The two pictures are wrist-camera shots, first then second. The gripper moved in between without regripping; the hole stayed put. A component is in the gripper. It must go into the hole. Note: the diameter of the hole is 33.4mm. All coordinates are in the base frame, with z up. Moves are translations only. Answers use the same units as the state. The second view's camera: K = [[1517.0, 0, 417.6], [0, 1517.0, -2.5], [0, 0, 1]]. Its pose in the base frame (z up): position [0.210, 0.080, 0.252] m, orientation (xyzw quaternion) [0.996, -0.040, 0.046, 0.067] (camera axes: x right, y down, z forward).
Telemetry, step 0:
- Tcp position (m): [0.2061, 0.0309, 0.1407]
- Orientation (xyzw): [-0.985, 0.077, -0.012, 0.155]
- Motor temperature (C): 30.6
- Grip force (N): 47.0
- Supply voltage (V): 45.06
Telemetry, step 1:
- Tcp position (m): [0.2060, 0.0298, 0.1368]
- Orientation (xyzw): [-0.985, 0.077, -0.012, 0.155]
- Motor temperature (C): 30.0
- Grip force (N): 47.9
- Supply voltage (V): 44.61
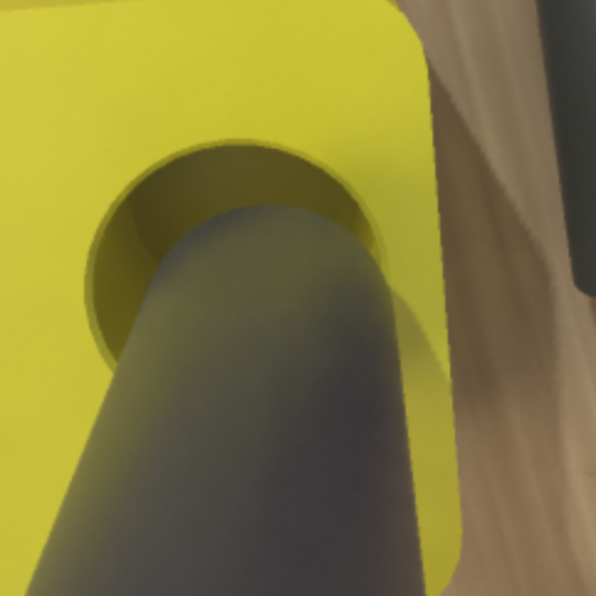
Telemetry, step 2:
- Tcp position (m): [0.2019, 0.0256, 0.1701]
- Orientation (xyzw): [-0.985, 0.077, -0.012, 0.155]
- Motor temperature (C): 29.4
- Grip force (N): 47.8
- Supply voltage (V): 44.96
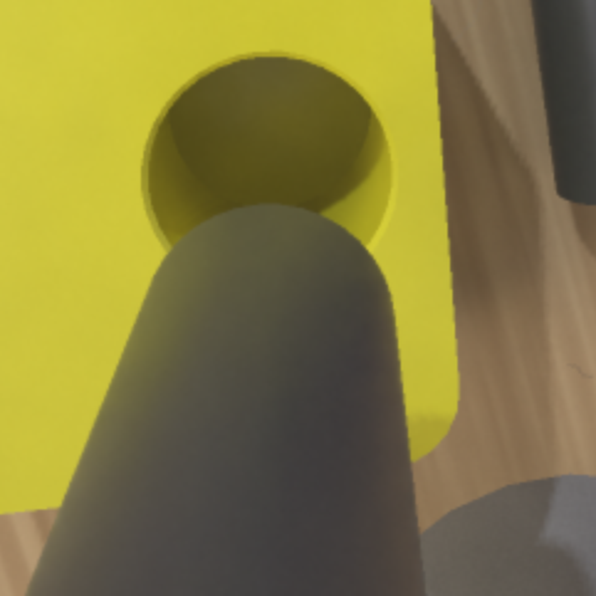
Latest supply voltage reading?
44.96 V

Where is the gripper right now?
[0.2019, 0.0256, 0.1701]

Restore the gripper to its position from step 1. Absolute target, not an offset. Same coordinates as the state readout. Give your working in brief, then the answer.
Now at [0.2019, 0.0256, 0.1701]
Move by [0.0041, 0.0042, -0.0333]
x: 0.2019 + 0.0041 = 0.2060
y: 0.0256 + 0.0042 = 0.0298
z: 0.1701 - 0.0333 = 0.1368
Answer: [0.2060, 0.0298, 0.1368]

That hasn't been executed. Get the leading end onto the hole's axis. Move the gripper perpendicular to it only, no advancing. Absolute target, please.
[0.2027, 0.0315, 0.1701]
